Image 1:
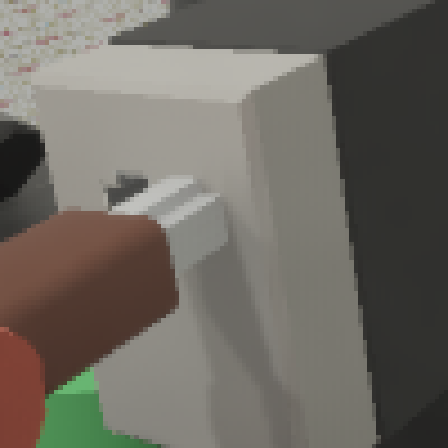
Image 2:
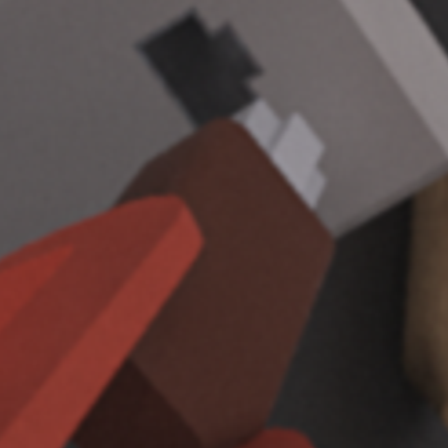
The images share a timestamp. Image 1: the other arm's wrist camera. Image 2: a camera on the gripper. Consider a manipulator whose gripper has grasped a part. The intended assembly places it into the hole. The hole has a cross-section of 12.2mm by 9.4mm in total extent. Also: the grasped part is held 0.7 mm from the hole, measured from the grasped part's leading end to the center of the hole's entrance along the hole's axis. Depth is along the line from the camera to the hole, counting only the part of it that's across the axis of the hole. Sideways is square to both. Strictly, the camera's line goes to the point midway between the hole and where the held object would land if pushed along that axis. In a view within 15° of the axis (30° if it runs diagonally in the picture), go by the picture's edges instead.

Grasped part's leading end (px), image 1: x=192, y=214
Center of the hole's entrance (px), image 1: x=140, y=214
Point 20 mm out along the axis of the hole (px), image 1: x=35, y=269
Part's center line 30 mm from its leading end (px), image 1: x=39, y=307
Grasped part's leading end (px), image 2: x=270, y=153
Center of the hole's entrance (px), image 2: x=199, y=76
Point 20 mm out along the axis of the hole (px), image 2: x=136, y=134
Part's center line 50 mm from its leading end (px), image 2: x=130, y=400
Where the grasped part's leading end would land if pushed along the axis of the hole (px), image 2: x=272, y=151
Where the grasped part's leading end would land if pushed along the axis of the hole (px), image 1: x=196, y=212
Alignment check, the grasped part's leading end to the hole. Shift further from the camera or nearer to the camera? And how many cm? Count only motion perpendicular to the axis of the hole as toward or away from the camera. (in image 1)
Further, 1.08 cm
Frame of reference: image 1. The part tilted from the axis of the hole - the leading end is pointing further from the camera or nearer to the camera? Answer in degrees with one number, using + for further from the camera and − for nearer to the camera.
3.4
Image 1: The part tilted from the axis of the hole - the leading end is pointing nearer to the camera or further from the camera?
Further
